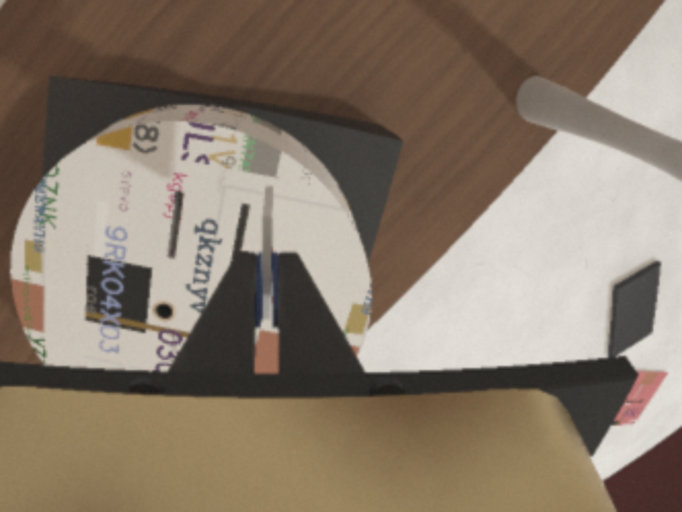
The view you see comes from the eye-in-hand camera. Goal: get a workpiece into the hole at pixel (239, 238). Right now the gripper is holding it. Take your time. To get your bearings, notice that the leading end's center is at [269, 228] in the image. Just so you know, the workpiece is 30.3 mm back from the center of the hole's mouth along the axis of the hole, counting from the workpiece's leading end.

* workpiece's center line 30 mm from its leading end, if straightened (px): [266, 279]
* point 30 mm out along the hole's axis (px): [231, 279]

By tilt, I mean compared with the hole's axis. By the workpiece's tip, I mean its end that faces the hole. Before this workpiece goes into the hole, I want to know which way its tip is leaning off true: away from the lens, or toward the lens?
Away from the lens

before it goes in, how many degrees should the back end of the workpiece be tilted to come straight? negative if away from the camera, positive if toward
-6°
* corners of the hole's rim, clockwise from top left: [241, 203], [250, 204], [237, 271], [229, 269]

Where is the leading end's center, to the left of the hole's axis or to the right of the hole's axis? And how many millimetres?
right, 8.6 mm

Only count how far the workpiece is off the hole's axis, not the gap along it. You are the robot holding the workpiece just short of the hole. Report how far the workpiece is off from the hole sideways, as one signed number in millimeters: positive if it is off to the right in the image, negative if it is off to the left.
+8.6 mm

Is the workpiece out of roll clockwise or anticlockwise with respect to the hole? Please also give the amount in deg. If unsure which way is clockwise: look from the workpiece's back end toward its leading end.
anticlockwise, 11 deg

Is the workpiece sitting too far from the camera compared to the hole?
No
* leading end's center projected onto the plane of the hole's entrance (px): [271, 193]
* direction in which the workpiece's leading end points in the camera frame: [0.02, -0.31, 0.95]
